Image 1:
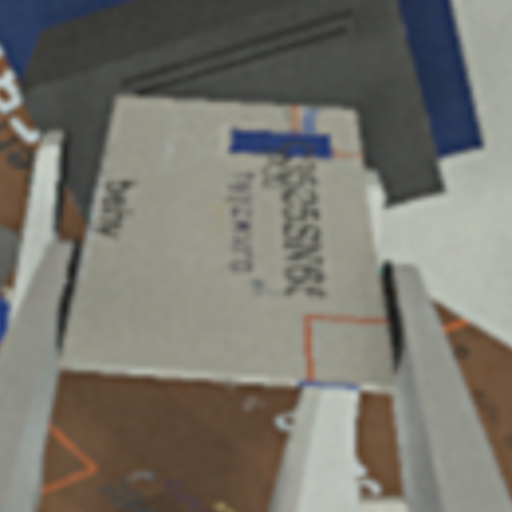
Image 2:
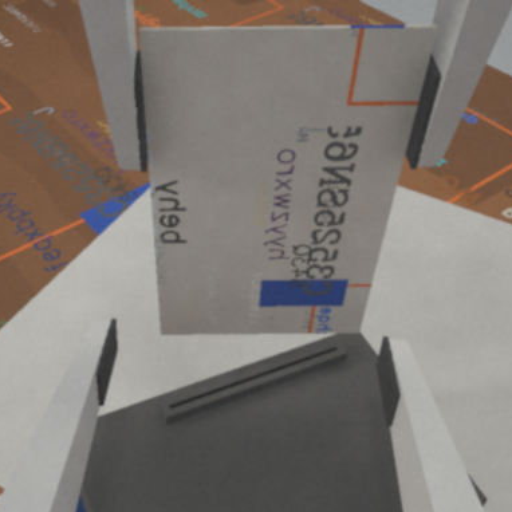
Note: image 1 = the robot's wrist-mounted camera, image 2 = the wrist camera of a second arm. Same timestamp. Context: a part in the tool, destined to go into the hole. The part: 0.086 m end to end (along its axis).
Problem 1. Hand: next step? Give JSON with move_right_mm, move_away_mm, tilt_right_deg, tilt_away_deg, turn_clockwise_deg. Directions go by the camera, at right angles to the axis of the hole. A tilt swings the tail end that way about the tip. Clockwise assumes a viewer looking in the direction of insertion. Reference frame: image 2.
{"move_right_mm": 0.0, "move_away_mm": 0.0, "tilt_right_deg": 0, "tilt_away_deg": 0, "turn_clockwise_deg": -23}
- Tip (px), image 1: [235, 104]
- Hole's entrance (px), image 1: [236, 62]
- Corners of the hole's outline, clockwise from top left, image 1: [136, 91], [341, 27], [343, 32], [138, 95]
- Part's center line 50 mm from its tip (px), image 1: [230, 239]
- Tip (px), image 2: [259, 333]
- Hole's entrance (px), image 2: [255, 376]
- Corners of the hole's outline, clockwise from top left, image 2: [171, 404], [332, 347], [335, 350], [173, 408]
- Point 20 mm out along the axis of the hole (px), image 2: [259, 332]
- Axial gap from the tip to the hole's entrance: 20 mm
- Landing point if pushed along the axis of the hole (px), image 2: [255, 376]
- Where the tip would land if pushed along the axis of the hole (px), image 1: [236, 62]
